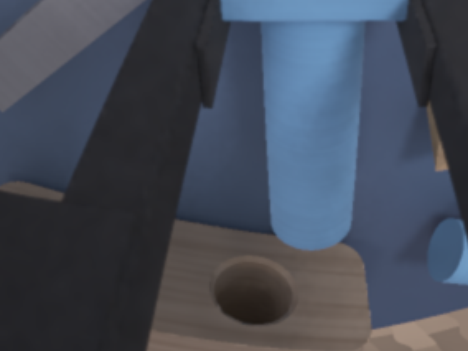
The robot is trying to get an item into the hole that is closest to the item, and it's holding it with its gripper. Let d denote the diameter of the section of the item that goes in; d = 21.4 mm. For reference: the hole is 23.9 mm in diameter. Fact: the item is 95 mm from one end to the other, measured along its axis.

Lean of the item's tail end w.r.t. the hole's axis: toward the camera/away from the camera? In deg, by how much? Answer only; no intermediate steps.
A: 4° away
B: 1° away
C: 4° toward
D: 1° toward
C

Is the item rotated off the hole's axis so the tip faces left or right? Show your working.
Tip at (311, 219)
50 mm back along its center line: (312, 76)
If it were straight, that would be at (359, 77)
The difference has a component of 45.2 px left
At about 4.55 px/mm, that's 45.2 / 4.55 = 9.9 mm
Its tail end leans asin(9.9 / 50) = 11° that way, so its tip points right
Final answer: right

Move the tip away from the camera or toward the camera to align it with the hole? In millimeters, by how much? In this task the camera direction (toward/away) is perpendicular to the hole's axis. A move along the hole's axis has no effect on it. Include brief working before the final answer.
Tip at (311, 219), hole at (254, 289)
Gap along the axis ≈ 34.3 mm
Pushed straight in, it lands at (286, 284)
Its miss has a component of 14.5 px away from the camera
Scale that way ≈ 2.56 px/mm
Offset = 14.5 / 2.56 = 5.7 mm
Final answer: 5.7 mm toward

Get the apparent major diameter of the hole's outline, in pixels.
80

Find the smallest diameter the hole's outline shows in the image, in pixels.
61

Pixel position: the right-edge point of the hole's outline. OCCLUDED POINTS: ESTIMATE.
(292, 301)
